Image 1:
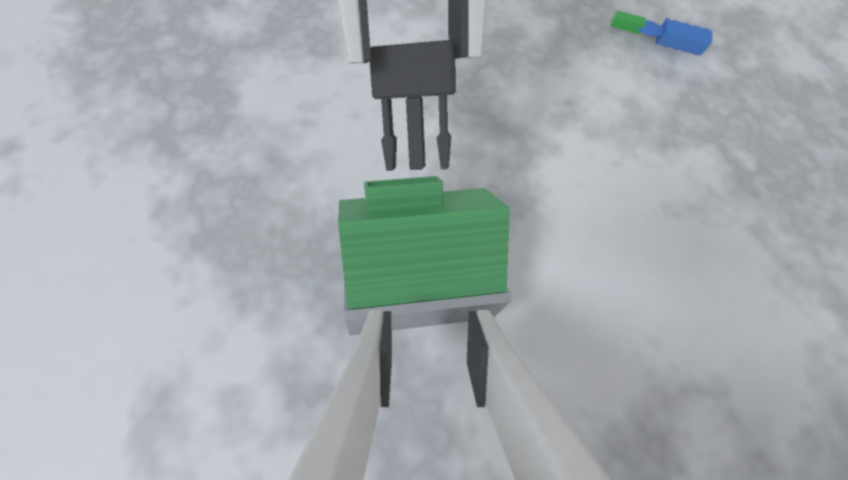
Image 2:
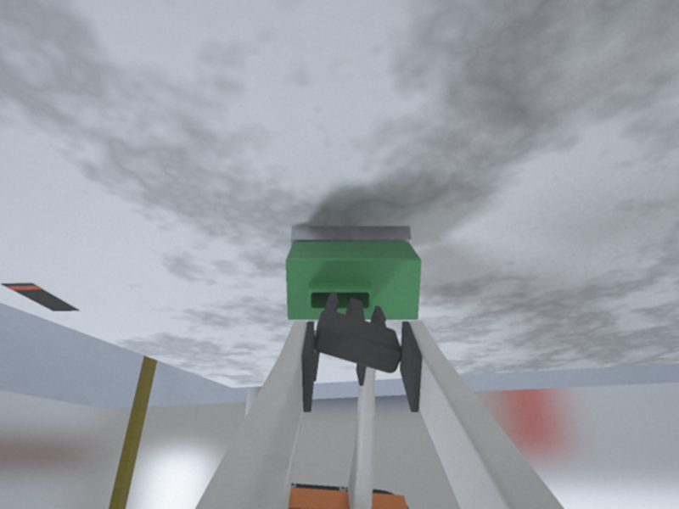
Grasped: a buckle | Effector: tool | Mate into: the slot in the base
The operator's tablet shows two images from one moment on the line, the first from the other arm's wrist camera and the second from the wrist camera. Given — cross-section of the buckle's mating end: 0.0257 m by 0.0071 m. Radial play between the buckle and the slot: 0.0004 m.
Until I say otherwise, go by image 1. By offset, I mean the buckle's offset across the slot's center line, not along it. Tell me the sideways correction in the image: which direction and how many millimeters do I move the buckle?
Left, 6.0 mm
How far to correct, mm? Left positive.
6.0 mm
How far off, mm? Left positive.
-6.0 mm
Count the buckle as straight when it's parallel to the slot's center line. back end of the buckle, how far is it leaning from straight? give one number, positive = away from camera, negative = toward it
+3°
